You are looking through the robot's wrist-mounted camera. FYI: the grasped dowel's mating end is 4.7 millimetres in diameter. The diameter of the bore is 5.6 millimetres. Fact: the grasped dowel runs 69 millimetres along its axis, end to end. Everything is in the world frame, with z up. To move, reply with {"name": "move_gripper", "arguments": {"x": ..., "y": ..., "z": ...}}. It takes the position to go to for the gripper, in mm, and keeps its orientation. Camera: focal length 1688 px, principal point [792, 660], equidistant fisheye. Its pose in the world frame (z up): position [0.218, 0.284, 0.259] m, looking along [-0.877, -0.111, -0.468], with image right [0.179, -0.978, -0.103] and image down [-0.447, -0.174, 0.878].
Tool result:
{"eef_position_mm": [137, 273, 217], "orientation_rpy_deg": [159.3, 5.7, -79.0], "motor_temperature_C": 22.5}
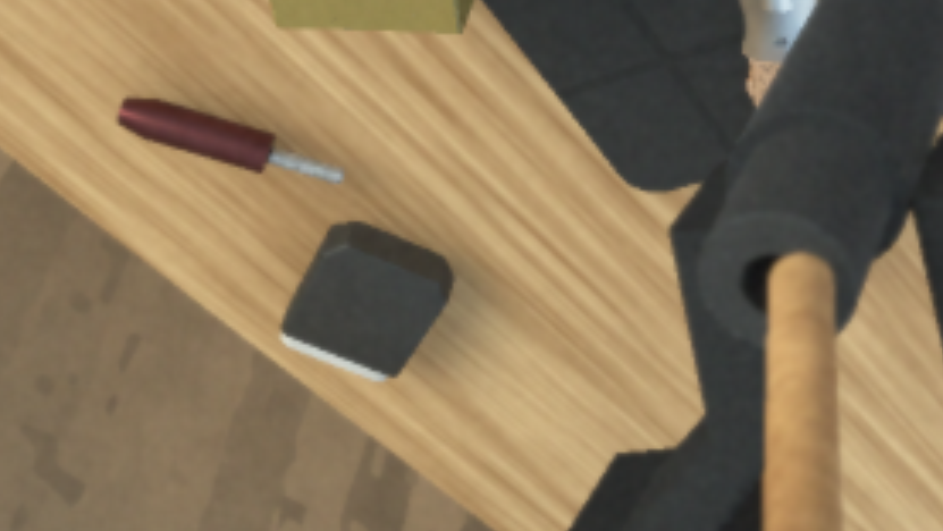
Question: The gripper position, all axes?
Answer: [137, 273, 217]
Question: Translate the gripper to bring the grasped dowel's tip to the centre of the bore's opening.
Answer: {"name": "move_gripper", "arguments": {"x": 135, "y": 275, "z": 216}}
